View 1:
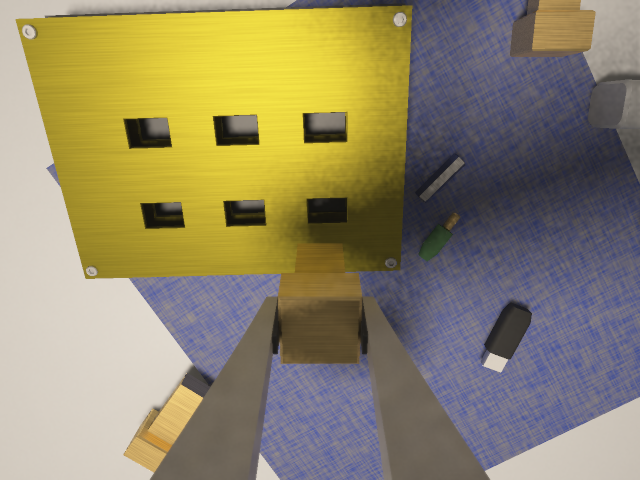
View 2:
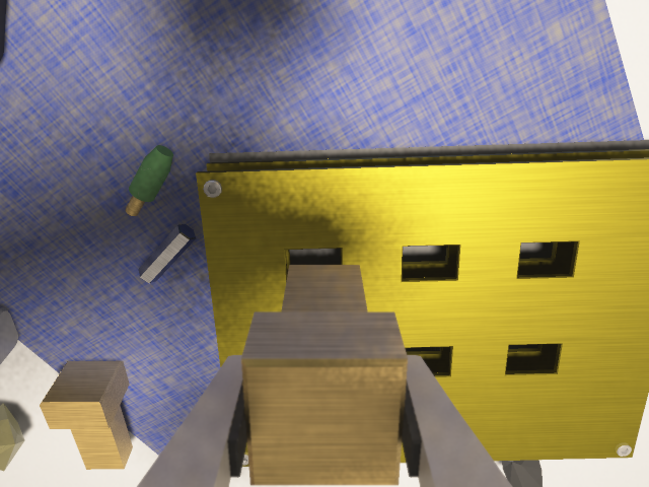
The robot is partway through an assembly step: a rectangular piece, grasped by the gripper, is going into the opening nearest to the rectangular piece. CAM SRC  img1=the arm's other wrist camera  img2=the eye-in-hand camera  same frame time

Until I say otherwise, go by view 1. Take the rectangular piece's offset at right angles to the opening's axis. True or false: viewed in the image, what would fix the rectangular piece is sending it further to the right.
True
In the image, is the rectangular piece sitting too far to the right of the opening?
No
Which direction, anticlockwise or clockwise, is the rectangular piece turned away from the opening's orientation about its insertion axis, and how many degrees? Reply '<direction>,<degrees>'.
clockwise,2
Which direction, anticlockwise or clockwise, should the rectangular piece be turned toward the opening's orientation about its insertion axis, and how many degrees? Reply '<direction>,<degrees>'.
anticlockwise,2
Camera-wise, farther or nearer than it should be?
Farther
